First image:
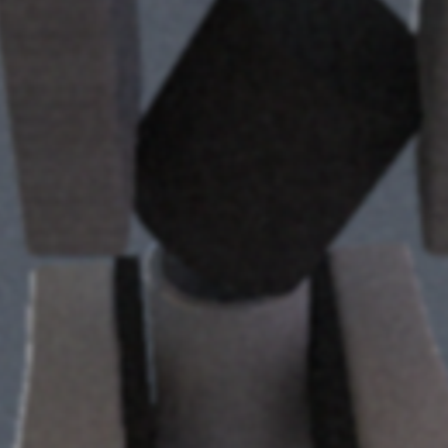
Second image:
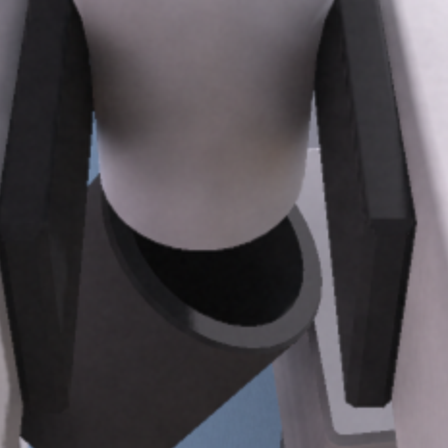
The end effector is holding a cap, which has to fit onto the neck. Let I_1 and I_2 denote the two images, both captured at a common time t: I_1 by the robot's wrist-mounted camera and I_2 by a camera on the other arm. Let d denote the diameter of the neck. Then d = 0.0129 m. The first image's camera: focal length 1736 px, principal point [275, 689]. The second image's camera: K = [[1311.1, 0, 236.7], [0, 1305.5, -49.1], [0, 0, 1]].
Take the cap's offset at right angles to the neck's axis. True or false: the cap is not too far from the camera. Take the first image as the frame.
True
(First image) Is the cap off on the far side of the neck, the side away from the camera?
No
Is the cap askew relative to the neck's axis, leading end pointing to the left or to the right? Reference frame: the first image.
left
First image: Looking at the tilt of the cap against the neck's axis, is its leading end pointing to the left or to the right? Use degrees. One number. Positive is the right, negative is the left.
-31
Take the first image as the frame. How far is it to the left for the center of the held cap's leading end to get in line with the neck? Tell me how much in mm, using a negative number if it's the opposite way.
-1
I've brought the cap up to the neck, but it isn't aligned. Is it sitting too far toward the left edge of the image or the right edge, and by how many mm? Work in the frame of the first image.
The left edge, 1 mm
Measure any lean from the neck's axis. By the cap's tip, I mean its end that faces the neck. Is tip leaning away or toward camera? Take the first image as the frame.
away
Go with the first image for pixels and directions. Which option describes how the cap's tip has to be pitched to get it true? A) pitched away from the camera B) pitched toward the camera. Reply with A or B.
B
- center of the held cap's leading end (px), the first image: [214, 215]
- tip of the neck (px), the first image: [227, 260]
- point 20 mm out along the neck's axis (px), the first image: [220, 23]
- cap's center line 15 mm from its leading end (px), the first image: [320, 60]
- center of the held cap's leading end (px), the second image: [218, 232]
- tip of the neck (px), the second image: [202, 164]
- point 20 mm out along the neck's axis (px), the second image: [202, 327]
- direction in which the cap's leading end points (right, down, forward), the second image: [0.53, -0.65, -0.54]
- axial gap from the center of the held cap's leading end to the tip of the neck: 5 mm
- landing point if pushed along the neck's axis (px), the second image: [219, 184]
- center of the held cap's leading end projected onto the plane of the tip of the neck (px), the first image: [215, 273]
